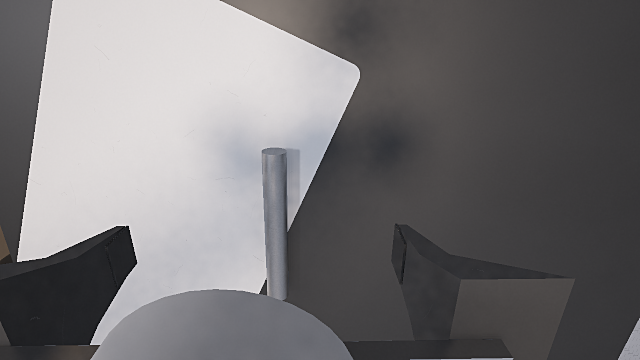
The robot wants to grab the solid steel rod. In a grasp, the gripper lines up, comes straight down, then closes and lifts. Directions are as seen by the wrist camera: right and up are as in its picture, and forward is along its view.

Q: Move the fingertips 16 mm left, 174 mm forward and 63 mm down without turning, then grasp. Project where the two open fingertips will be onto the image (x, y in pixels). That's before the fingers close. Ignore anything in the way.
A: [223, 279] and [332, 278]

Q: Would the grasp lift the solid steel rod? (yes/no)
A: yes
